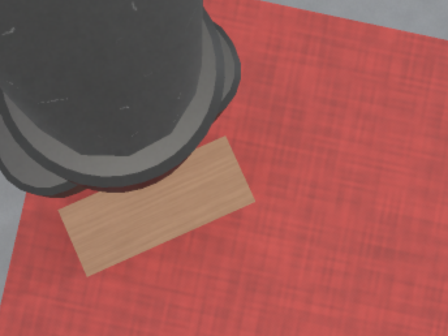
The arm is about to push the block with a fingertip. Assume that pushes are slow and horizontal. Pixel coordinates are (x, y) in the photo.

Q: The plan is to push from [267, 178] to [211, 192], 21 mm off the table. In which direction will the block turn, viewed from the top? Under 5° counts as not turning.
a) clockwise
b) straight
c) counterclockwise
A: b
